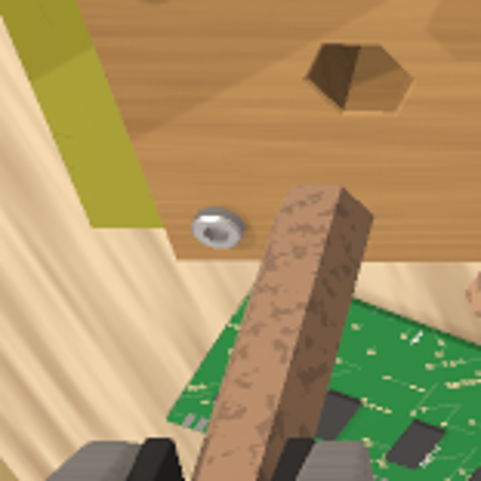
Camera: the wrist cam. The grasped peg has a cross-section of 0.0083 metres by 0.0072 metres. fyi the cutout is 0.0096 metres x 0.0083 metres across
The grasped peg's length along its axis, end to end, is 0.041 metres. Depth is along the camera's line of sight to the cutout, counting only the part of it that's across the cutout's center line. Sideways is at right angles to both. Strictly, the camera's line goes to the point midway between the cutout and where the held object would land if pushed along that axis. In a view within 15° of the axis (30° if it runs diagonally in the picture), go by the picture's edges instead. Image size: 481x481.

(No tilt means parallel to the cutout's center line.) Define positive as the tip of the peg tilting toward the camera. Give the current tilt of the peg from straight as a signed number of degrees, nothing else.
-3
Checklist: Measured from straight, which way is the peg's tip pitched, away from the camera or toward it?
The tip is pitched 3° away from the camera.
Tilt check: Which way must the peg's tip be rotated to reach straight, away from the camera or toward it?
The tip must be rotated 3° toward the camera.
